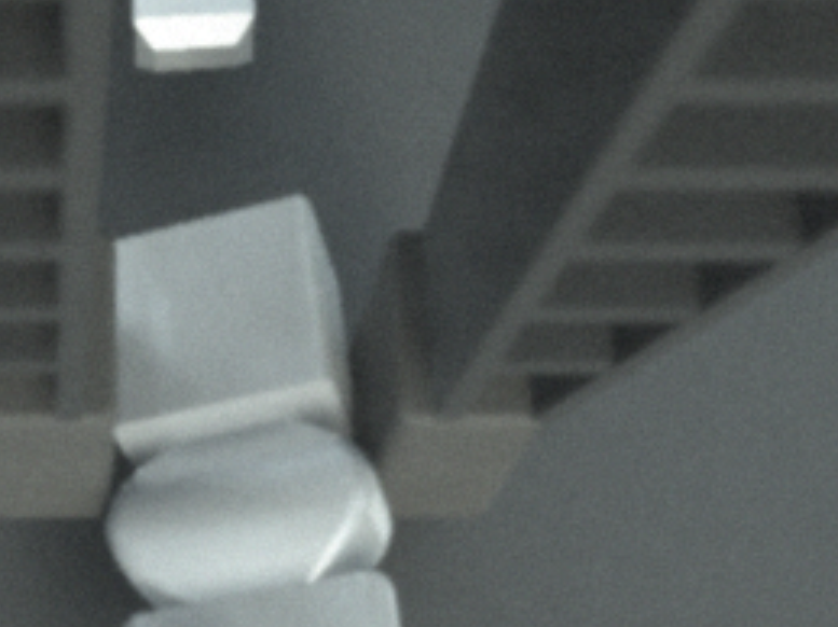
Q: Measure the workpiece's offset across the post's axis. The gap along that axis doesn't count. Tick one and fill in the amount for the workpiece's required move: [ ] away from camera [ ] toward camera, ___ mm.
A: Toward camera, 0.7 mm
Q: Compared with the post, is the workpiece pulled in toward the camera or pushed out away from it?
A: Pushed out
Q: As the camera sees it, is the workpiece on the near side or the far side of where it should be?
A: the far side
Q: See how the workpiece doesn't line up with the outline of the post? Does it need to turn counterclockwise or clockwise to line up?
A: clockwise
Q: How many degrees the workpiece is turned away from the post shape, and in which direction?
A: 15° counterclockwise
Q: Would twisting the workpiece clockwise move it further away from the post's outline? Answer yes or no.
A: No
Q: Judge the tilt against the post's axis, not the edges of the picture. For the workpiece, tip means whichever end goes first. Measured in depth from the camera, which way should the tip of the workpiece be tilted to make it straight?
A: Toward the camera
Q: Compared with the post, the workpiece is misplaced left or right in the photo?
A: Right
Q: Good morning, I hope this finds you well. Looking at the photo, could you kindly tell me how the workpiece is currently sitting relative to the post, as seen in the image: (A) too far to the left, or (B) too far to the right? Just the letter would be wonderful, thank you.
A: B
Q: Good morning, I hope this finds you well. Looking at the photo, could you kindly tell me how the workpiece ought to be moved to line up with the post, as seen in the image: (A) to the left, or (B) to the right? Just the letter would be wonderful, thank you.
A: A
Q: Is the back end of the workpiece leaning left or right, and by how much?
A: Right, 3°
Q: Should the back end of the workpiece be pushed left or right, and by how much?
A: Left, 3°
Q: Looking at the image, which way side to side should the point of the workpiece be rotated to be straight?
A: Right
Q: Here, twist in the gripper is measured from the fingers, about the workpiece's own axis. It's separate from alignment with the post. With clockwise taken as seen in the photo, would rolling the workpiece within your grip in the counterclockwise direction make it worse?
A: Yes
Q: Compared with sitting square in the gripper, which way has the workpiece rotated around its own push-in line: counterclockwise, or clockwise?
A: It has rotated counterclockwise, by 19 degrees.
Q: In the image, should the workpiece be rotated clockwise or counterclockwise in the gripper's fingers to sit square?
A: clockwise
